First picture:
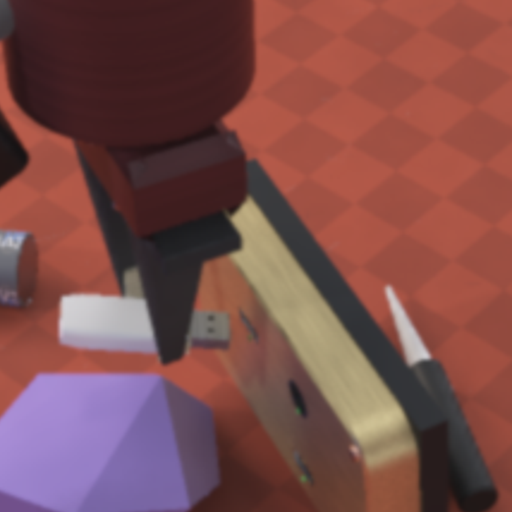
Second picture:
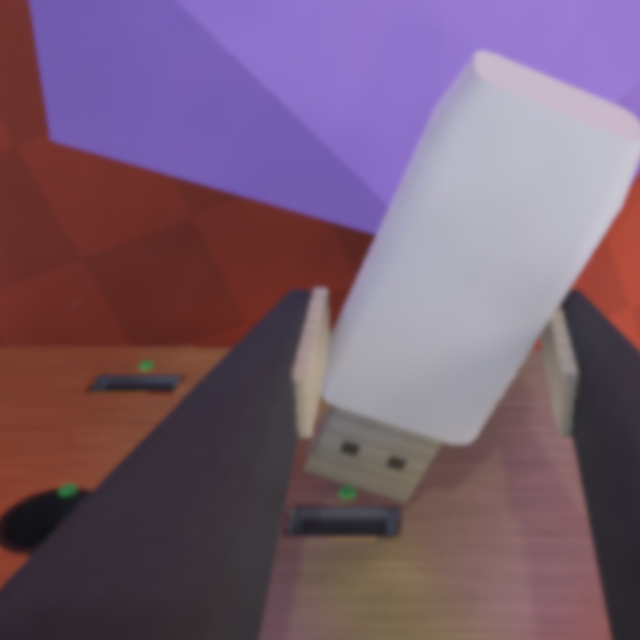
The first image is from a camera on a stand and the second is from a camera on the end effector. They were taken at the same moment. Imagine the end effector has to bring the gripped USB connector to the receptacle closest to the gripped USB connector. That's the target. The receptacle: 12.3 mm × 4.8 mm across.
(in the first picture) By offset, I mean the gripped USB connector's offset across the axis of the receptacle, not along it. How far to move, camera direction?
2.1 mm toward the camera.
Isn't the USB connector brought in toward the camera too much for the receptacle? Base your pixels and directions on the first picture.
No
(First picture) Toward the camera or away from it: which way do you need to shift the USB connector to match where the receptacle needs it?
Toward
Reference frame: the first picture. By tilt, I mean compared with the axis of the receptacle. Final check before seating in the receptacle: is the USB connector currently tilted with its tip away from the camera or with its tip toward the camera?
It is tilted with its tip 7° toward the camera.
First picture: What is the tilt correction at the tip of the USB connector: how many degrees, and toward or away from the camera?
7° away from the camera
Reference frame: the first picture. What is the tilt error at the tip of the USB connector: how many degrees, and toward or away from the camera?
7° toward the camera
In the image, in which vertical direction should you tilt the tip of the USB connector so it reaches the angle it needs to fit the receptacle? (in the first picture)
Up
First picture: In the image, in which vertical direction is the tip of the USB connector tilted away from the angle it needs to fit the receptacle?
Down
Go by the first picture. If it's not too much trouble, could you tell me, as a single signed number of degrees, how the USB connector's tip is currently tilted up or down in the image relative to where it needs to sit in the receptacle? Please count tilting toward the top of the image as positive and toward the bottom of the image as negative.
-25°
